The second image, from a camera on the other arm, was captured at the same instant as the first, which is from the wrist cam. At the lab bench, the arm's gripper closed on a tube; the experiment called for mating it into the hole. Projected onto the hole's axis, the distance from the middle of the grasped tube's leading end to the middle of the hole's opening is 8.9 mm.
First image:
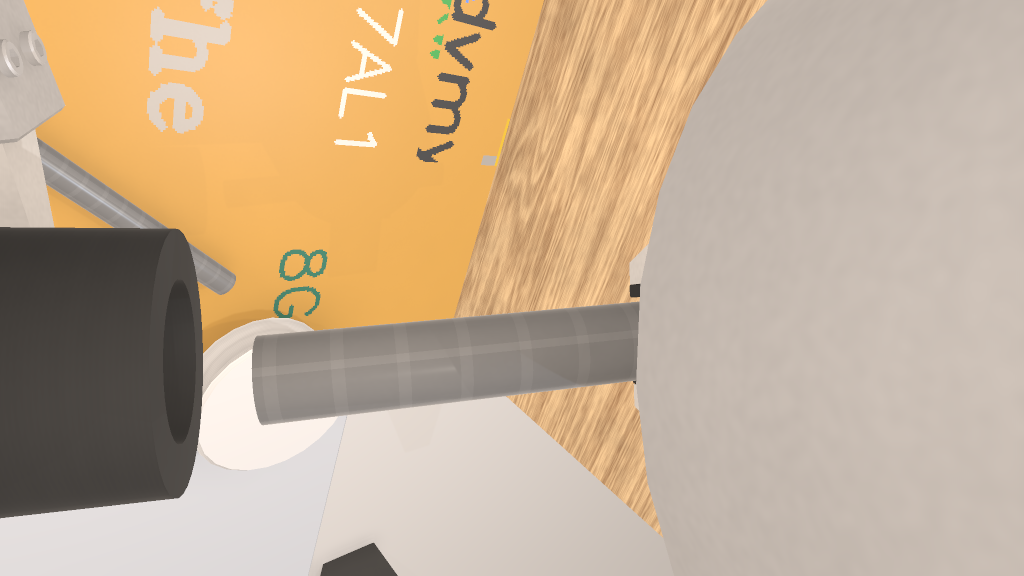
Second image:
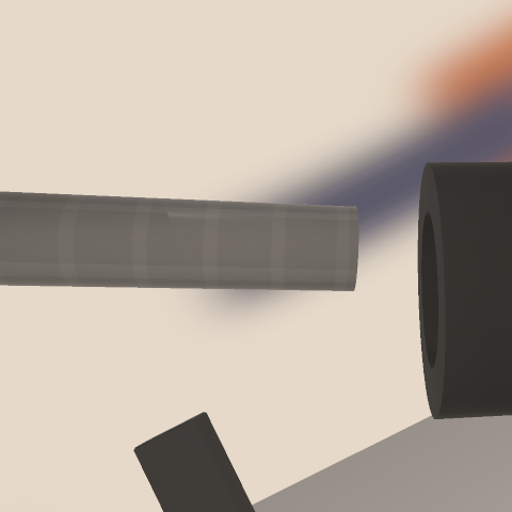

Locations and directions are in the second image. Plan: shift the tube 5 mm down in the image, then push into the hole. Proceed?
Not yet. Tilt the tube's rear end 3 degrees down in the image and 5 degrees away from the camera, pivoting on its tip. Then make that move, and slide it straight in.
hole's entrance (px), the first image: (181, 360)
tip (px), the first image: (260, 380)
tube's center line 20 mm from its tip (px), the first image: (435, 361)
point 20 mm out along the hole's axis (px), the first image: (357, 351)
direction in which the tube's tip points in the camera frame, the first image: [-0.97, 0.08, -0.22]
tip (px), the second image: (354, 248)
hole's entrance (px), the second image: (429, 289)
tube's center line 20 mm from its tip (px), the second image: (178, 243)
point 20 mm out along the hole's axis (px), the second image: (261, 294)
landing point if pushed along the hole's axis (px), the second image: (428, 247)
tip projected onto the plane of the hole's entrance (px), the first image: (173, 385)
